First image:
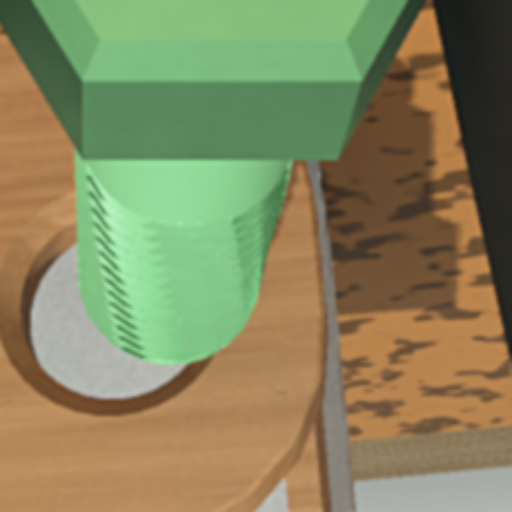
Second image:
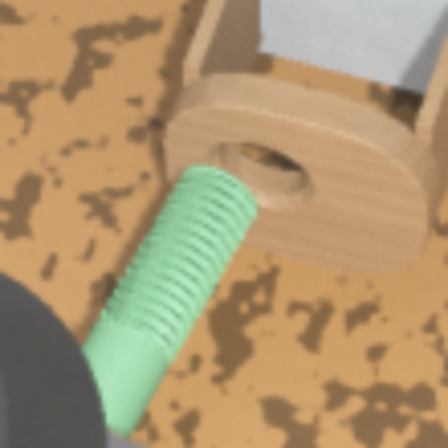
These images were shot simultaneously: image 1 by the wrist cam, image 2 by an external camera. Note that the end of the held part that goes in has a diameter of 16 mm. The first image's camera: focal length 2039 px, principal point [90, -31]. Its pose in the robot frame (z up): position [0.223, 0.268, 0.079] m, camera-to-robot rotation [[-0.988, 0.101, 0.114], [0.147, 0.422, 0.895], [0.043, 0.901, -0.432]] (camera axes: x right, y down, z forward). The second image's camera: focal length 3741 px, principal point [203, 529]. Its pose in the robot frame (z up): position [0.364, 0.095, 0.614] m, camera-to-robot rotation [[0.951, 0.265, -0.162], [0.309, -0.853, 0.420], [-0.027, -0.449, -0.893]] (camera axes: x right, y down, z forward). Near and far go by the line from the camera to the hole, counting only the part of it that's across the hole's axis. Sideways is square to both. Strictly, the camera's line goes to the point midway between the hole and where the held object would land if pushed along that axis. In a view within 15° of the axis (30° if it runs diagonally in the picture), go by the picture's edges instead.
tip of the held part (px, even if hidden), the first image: [168, 279]
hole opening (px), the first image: [111, 297]
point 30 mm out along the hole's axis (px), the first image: [57, 187]
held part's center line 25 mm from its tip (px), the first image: [180, 179]
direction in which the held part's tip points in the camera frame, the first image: [0.00, 0.44, 0.90]
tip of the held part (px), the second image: [221, 190]
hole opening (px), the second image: [259, 175]
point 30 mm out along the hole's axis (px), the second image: [209, 310]
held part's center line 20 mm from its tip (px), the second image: [173, 275]
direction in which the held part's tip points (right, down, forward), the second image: [0.45, -0.81, 0.39]
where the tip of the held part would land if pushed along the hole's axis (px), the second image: [230, 167]
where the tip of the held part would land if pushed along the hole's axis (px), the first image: [175, 295]
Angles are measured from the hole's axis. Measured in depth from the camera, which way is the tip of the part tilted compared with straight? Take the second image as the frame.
Toward the camera
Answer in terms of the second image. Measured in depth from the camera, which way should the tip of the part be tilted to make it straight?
Away from the camera
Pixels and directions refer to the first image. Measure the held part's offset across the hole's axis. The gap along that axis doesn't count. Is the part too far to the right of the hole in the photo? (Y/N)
Y
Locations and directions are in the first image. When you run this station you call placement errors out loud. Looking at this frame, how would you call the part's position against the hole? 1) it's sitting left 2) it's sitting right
2
